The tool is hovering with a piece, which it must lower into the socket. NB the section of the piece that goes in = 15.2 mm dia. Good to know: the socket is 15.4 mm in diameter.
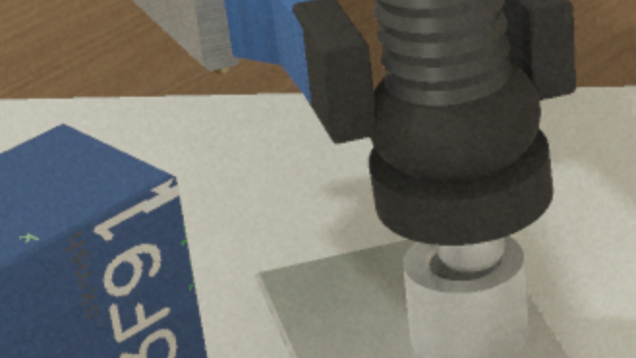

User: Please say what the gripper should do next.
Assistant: Tilt the piece's tail end 2.7 deg right, pivoting on its bottom. Move the piece 2.0 mm left and 1.2 mm to the far side. Then slide it straight in.
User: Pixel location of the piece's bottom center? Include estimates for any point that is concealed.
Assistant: (472, 256)
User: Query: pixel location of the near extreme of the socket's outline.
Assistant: (465, 278)
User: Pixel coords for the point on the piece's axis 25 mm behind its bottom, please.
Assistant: (459, 158)
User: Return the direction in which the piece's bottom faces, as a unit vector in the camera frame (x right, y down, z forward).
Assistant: [0.04, 0.83, 0.55]
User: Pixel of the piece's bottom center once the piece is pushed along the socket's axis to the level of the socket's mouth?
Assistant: (472, 261)
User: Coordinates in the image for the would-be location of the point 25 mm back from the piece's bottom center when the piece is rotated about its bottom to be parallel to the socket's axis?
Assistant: (465, 159)
